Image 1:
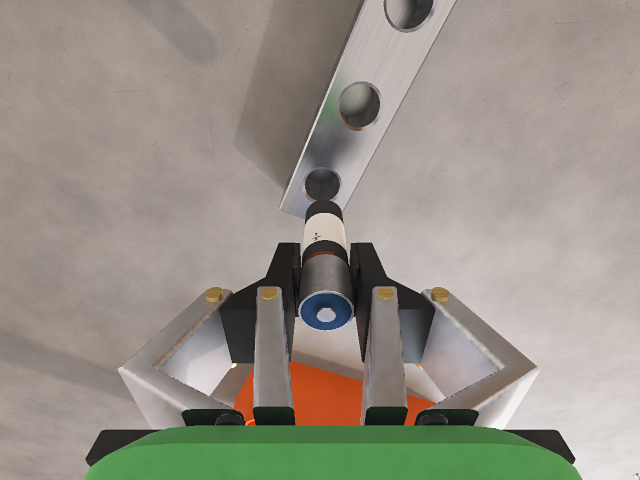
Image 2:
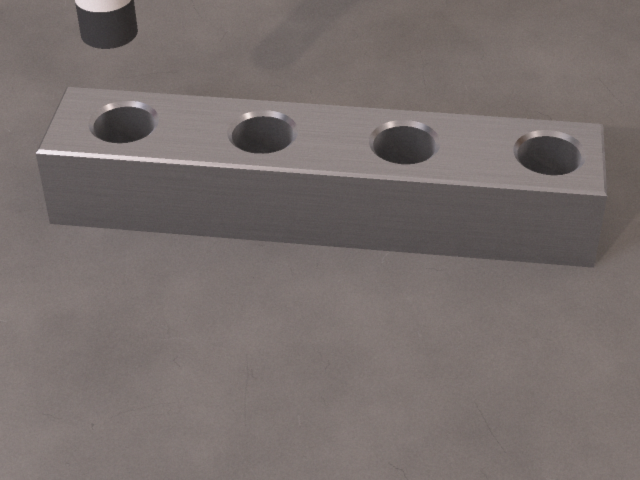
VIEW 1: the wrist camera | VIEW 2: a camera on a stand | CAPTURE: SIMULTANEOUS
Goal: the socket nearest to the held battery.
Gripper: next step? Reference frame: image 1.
It's lined up and straight, so push it straight in.
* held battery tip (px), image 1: [323, 215]
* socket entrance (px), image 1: [322, 186]
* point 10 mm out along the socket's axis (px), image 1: [322, 193]
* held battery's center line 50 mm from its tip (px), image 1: [325, 282]
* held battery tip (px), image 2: [109, 33]
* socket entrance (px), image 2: [123, 121]
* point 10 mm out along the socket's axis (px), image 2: [120, 97]
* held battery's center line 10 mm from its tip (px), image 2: [105, 7]
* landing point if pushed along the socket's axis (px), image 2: [122, 122]
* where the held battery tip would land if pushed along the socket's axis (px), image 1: [323, 187]
